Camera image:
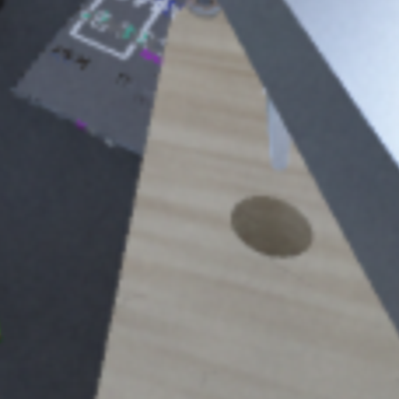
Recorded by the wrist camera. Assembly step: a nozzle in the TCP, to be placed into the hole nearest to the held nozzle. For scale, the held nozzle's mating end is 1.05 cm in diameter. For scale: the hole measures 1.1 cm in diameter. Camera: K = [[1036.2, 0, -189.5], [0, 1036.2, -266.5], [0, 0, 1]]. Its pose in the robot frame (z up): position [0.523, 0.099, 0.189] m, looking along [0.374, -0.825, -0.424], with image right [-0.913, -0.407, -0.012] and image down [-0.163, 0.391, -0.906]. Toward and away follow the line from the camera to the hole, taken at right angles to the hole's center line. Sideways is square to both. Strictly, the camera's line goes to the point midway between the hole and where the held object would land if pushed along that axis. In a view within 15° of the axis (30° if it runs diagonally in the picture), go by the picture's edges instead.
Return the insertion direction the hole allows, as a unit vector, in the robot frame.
[-0.11, 0.00, -0.99]
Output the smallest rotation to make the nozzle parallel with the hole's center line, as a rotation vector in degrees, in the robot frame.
[1, -1, 0]
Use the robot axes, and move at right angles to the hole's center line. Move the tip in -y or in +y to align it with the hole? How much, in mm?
-y, 1 mm
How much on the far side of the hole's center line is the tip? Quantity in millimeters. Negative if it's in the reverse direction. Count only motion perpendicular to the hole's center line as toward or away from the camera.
-1
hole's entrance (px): (271, 226)
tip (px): (279, 164)
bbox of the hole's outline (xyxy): [230, 196, 312, 258]
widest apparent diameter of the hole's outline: 85 px
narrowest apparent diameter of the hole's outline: 57 px
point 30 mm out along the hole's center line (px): (282, 61)
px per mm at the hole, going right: 7.7
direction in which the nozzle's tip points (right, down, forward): [0.14, 0.92, 0.38]
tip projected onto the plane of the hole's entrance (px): (274, 231)
